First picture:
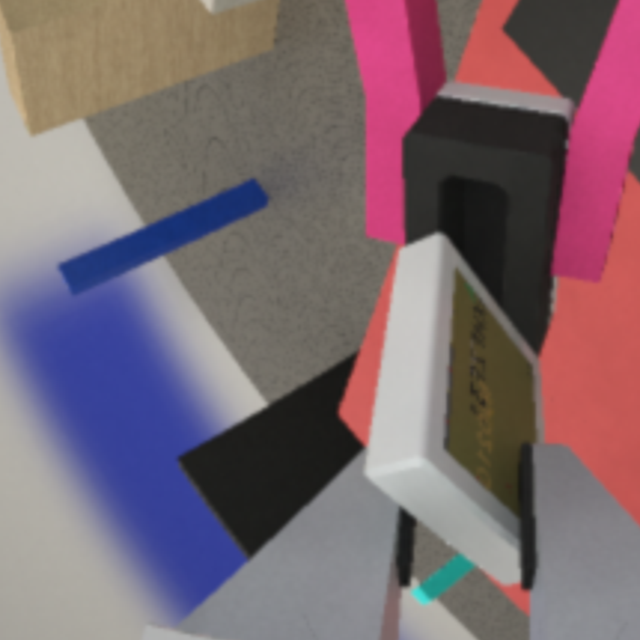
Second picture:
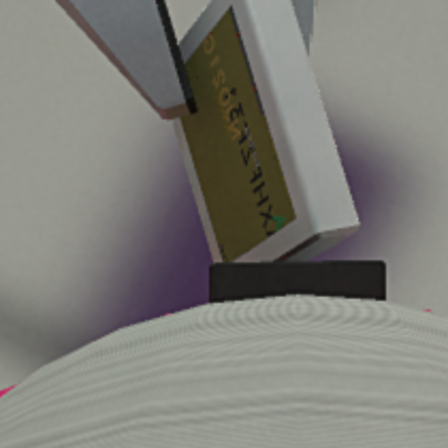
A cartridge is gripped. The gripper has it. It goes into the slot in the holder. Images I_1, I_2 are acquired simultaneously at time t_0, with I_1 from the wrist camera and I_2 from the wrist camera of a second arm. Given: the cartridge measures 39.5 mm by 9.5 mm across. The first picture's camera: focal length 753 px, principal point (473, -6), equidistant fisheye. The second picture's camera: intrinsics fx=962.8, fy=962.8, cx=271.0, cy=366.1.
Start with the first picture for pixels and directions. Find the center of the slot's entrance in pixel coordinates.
(471, 273)
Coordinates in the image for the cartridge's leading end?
(473, 308)
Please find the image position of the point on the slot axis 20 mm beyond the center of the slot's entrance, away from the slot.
(436, 343)
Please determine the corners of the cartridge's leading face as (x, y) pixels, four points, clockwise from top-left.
(403, 249), (440, 233), (536, 359), (502, 371)
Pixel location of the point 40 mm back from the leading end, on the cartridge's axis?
(468, 484)
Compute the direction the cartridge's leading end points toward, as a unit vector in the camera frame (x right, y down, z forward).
[0.02, -0.34, 0.94]
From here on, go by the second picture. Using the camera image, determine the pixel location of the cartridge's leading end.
(287, 266)
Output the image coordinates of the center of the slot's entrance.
(297, 283)
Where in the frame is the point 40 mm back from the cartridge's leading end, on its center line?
(226, 65)
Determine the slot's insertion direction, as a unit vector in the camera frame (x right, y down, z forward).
[0.01, 1.00, -0.04]
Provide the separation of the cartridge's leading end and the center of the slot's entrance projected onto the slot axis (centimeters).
0.39 cm
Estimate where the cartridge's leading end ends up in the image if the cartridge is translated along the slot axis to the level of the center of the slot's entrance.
(287, 287)
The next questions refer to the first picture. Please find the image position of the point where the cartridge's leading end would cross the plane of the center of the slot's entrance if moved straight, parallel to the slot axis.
(479, 296)
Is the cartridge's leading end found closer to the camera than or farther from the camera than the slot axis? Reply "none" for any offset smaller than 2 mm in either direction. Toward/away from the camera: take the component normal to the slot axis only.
Farther
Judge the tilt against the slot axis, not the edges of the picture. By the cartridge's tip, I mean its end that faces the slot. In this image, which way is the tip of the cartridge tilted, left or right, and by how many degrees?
Left, 16 degrees
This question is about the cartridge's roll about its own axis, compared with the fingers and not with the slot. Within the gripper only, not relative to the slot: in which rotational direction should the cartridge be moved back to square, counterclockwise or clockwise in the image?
Clockwise
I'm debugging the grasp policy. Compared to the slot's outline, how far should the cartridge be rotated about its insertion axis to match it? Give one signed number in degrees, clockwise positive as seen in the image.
30°
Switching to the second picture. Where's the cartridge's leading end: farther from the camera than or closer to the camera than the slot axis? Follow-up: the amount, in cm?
Farther, 0.54 cm
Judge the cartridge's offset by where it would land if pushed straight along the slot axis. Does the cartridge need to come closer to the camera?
Yes.
